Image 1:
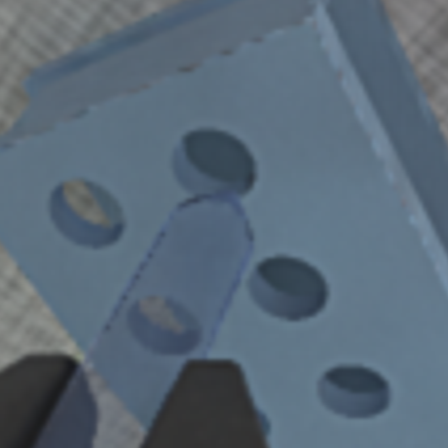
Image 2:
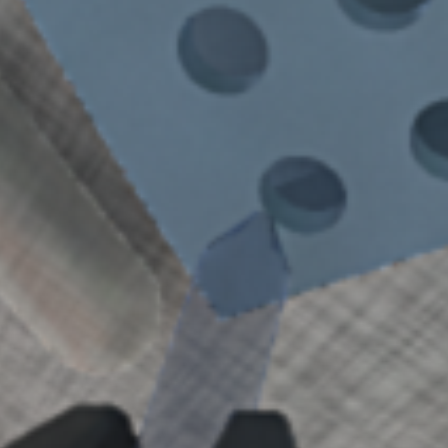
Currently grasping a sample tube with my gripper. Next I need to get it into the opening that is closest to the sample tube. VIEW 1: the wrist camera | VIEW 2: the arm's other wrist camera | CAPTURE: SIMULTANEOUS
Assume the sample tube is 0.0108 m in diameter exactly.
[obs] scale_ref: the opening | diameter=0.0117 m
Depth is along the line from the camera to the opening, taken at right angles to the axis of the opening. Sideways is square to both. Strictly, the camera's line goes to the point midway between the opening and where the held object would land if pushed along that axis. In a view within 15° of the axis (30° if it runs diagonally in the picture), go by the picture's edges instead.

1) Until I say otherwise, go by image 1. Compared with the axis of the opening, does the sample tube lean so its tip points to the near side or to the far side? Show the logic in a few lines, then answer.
If it were straight, the sample tube would be seen about 37° from end-on
It's seen about 32° from end-on
Its tail end leans 37 - 32 = 5° to the near side, so its tip points to the far side
Final answer: far side
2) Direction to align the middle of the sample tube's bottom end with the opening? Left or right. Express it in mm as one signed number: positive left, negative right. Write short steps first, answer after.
Tip at (229,199), opening at (213,167)
Gap along the axis ≈ 6.7 mm
Pushed straight in, it lands at (241,171)
Its miss has a component of 26.8 px right
Scale that way ≈ 7.53 px/mm
Offset = 26.8 / 7.53 = 3.6 mm
Final answer: 3.6
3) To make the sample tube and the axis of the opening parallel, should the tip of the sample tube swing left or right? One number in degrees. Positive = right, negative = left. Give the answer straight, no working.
-4
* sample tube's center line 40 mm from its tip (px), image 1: (127,399)
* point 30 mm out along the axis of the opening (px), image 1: (150,314)
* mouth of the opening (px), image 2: (302,195)
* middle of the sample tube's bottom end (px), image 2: (262,219)
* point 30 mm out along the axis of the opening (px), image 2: (245,343)
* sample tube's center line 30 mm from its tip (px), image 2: (205,402)
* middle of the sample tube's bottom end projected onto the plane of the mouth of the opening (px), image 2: (274,191)
